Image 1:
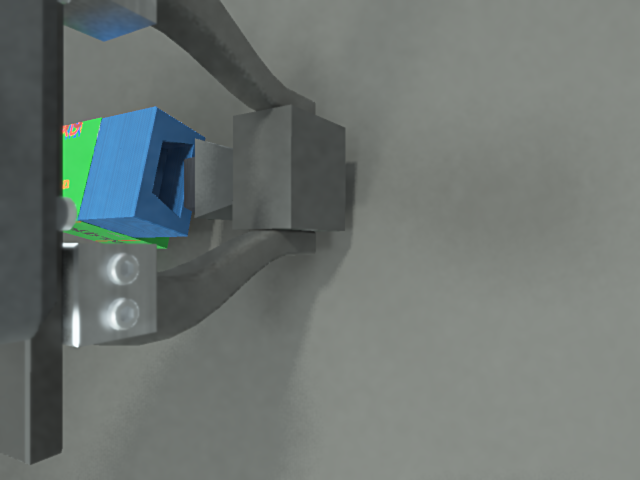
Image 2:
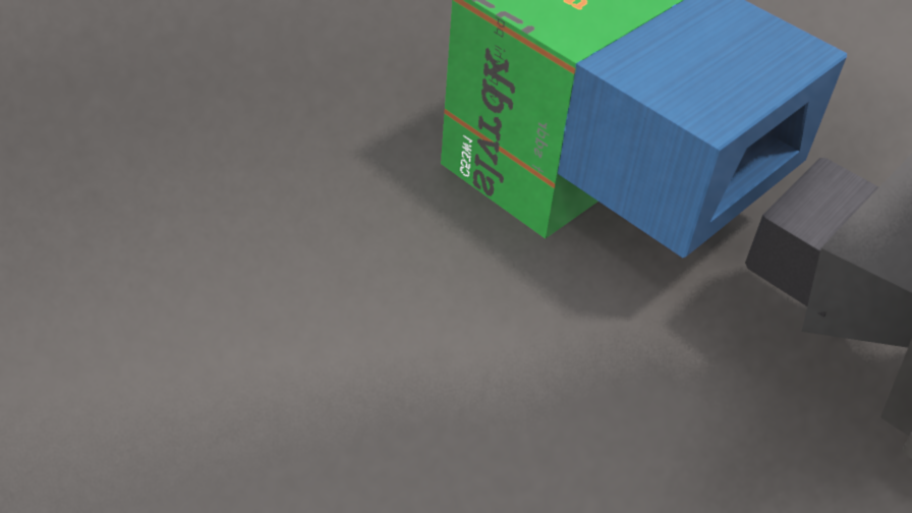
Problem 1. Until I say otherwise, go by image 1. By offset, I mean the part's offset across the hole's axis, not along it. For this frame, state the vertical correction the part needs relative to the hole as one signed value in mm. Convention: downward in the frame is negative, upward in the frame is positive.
+5.0 mm
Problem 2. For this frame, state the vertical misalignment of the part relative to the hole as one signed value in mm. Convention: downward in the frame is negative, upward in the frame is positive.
-5.0 mm
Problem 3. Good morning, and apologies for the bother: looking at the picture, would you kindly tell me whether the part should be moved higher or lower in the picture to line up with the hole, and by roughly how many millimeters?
Higher, by 5.0 mm
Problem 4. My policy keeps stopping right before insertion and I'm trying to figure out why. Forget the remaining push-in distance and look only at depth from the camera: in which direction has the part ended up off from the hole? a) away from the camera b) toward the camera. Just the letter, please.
a
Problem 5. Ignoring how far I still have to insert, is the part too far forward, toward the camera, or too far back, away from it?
It's too far back.
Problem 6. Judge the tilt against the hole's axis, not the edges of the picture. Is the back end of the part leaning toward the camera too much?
Yes
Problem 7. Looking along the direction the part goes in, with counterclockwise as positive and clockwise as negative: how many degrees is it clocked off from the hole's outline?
14.0°
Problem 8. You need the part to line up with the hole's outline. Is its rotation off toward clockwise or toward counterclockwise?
It's off toward counterclockwise.
